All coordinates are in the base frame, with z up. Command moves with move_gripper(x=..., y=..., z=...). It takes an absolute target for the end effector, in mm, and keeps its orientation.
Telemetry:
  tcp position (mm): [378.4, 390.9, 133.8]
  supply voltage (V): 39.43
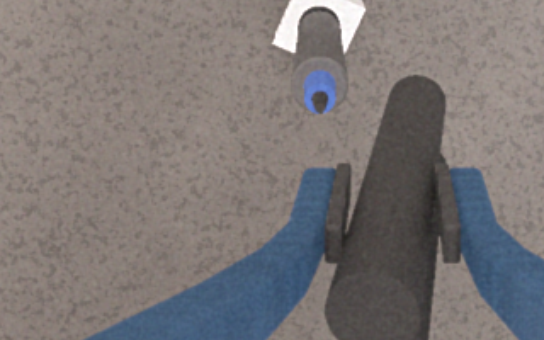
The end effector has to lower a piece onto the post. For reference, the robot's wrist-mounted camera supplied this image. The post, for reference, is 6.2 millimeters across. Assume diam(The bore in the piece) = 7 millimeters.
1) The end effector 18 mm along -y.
move_gripper(x=378.4, y=372.9, z=133.8)
